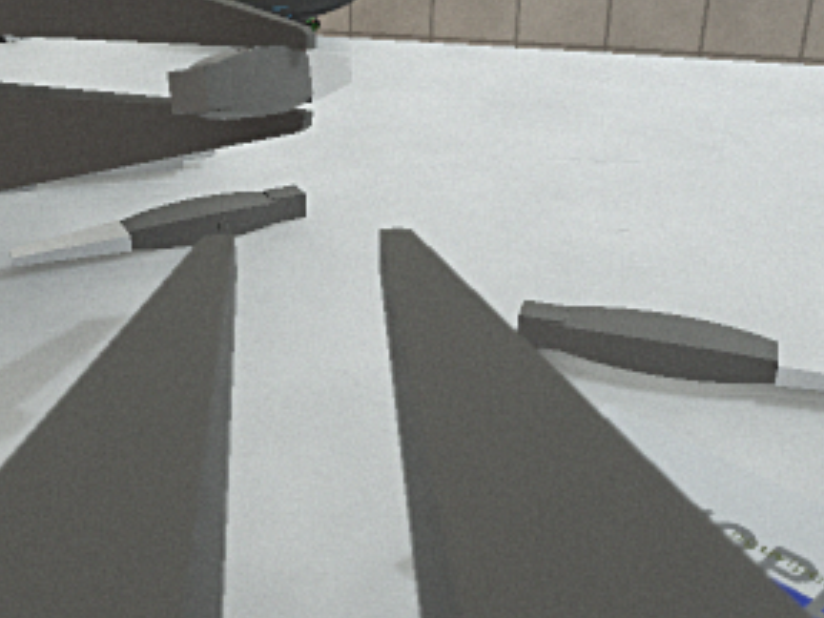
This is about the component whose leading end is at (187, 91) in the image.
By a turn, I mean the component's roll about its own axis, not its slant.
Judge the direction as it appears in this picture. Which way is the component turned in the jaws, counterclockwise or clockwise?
Counterclockwise
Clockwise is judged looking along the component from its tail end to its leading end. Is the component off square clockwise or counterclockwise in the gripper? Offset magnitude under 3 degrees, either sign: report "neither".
Clockwise
